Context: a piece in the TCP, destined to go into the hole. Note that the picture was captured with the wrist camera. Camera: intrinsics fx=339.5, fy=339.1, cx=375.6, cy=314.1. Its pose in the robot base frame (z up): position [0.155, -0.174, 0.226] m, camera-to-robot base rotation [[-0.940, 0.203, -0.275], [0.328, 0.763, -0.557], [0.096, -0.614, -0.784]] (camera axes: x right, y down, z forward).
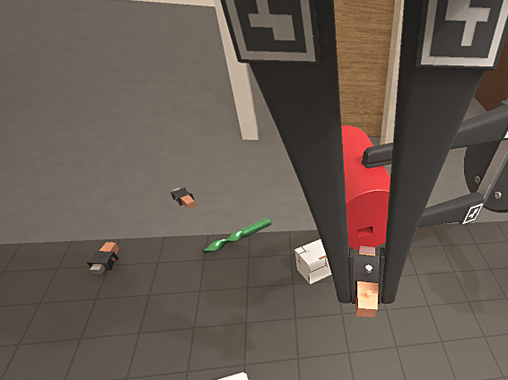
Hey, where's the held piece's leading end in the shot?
[366, 249]
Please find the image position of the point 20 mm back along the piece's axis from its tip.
[366, 282]
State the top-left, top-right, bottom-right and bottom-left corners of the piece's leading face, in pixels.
[360, 245], [375, 247], [373, 253], [358, 252]
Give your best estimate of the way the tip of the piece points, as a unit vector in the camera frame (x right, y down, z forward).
[-0.01, -0.87, 0.49]
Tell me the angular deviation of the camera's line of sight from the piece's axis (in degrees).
50
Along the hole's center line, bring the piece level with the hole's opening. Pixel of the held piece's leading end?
[360, 233]
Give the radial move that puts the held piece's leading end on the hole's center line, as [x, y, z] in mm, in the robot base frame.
[-2.8, 0.1, 0.9]
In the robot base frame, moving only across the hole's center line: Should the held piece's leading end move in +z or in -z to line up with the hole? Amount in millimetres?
1 mm +z
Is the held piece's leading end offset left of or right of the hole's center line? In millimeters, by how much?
3 mm left
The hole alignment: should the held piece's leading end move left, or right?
Right
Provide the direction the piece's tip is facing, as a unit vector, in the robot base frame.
[-0.31, -0.94, 0.15]
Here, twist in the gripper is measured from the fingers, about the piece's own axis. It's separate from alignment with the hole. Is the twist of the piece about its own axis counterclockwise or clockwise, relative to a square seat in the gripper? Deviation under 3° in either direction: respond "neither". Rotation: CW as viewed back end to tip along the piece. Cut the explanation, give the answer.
Clockwise
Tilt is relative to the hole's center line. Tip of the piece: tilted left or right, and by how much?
Right by 18°
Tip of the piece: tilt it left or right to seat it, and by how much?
Left by 18°
